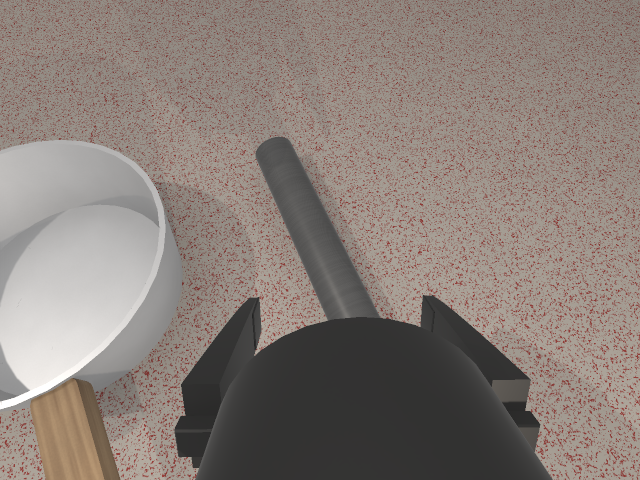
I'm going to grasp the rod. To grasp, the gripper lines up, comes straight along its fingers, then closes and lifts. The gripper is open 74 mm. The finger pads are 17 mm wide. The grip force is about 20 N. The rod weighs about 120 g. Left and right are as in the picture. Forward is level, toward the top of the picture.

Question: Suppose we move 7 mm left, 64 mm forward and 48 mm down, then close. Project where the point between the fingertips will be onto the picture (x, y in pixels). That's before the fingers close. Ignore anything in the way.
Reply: [323, 239]

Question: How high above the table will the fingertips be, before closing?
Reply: 35 mm

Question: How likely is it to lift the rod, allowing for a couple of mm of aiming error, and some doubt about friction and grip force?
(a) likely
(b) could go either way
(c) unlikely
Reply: c

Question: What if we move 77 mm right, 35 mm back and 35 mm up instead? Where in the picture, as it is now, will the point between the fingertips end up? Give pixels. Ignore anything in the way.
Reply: [578, 385]

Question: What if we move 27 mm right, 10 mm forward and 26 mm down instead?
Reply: [388, 308]
